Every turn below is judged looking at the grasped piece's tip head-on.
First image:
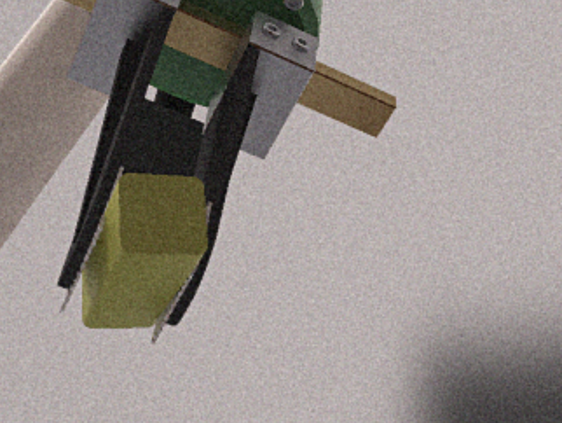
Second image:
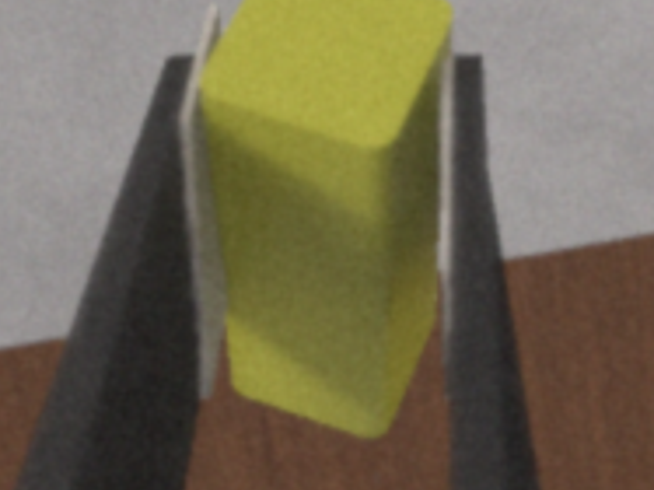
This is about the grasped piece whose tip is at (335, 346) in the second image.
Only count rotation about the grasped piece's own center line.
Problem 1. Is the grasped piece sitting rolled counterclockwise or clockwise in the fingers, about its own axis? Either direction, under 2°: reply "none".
counterclockwise
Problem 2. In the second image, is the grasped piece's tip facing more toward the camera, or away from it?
away
